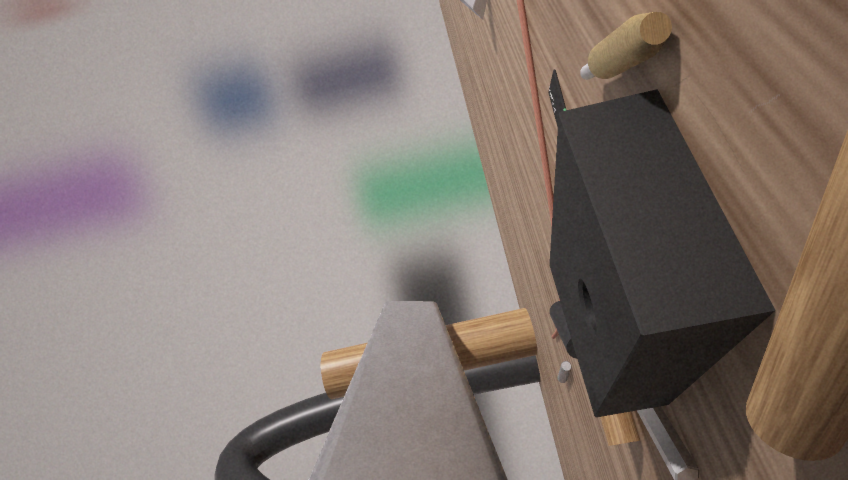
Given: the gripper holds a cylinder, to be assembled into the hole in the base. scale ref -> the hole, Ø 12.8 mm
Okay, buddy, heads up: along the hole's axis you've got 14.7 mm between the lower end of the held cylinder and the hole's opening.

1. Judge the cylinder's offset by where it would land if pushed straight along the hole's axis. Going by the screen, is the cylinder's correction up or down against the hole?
The correction is up on the screen.
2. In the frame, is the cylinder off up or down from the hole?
down
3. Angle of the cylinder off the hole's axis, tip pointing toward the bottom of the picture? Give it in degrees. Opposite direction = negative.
-1
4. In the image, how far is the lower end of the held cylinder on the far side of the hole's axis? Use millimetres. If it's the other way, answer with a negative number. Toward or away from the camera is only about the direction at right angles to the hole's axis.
-0.5
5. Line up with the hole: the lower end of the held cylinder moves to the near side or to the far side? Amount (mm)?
0.5 mm to the far side
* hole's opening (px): (586,307)
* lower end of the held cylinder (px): (530,331)
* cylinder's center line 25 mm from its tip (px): (432,352)
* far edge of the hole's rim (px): (582,308)
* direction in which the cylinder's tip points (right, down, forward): [0.97, -0.22, -0.04]
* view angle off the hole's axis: 79 degrees
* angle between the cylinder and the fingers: 88 degrees
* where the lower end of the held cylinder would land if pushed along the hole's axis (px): (590,319)
